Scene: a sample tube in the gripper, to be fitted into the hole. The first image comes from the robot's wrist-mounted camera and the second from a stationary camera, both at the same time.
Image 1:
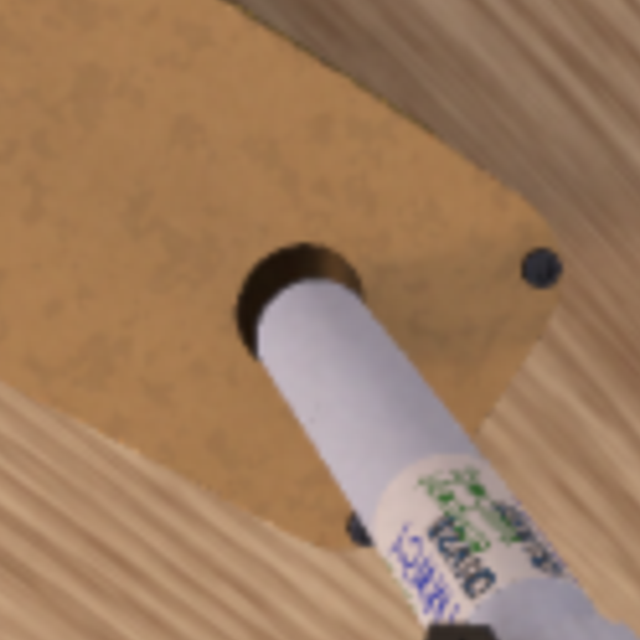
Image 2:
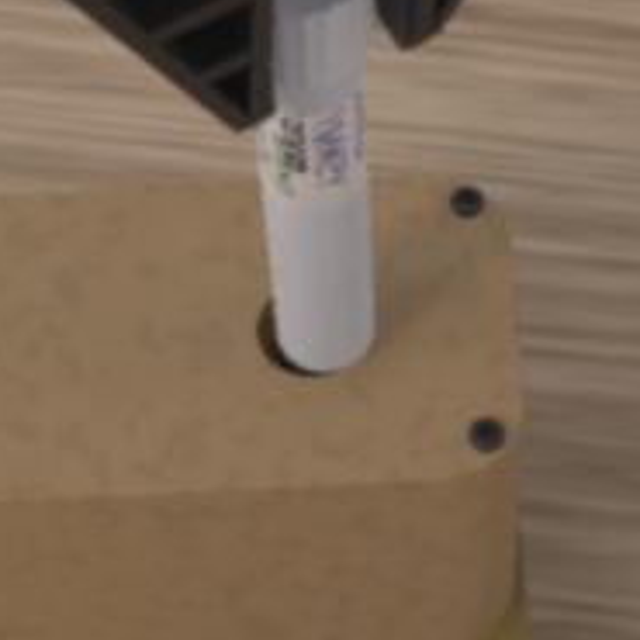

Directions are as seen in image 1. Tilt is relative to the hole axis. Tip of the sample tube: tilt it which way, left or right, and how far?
2° to the left
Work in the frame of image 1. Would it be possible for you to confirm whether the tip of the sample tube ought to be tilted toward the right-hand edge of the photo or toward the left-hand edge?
It ought to be tilted toward the left-hand edge.
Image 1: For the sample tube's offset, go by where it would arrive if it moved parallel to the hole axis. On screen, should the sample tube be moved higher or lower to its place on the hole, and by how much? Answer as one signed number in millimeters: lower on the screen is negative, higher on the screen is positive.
+2 mm
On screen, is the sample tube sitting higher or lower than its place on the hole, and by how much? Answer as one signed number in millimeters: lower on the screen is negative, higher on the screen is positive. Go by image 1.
-2 mm
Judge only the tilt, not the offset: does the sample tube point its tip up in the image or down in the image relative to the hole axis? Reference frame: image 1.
up
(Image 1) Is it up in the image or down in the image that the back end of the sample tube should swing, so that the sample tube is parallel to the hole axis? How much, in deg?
up, 3 deg
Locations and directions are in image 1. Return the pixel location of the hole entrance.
x=300, y=309
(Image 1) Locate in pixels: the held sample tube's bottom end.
x=311, y=331
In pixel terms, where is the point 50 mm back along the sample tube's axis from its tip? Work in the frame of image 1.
x=467, y=556
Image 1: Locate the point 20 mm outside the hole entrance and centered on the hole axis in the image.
x=364, y=373
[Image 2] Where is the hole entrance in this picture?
x=312, y=328
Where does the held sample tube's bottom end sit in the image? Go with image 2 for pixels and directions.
x=326, y=331
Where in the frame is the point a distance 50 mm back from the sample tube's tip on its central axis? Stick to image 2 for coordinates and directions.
x=311, y=135
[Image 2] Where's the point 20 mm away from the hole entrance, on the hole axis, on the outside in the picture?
x=308, y=246
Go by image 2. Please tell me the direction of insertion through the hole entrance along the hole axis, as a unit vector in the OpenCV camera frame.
[0.00, 0.62, 0.78]
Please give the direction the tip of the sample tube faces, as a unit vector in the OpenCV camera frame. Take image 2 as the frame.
[0.01, 0.57, 0.82]
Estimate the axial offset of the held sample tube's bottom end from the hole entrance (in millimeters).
1 mm
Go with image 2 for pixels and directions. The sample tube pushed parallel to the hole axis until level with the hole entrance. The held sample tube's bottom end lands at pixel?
x=326, y=337
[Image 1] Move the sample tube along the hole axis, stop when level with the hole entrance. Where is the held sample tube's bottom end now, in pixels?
x=306, y=327
